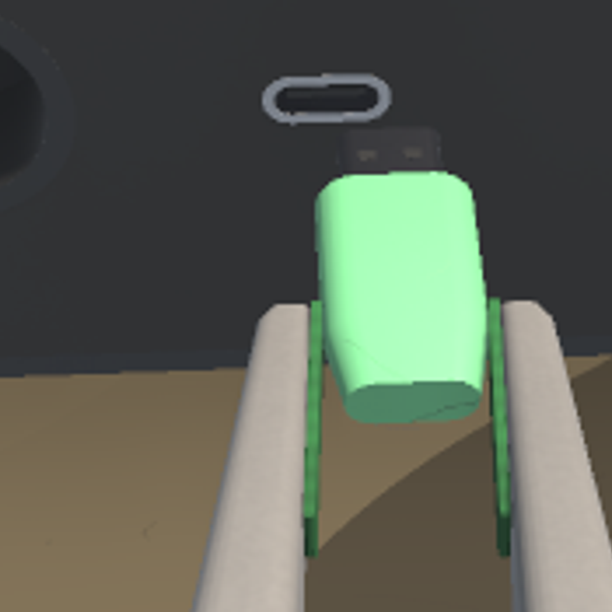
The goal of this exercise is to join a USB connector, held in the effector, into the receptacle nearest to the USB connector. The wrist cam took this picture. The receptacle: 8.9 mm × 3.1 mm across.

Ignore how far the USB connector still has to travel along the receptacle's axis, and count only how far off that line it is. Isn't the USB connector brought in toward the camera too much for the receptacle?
Yes

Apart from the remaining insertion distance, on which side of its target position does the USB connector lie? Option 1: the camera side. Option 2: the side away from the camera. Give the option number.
1

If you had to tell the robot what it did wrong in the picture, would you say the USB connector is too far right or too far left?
I'd say it's too far right.

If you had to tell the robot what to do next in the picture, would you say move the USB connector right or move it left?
I'd say move it left.

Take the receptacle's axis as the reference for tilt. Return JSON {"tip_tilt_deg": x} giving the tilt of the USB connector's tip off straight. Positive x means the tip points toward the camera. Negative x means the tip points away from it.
{"tip_tilt_deg": 3}
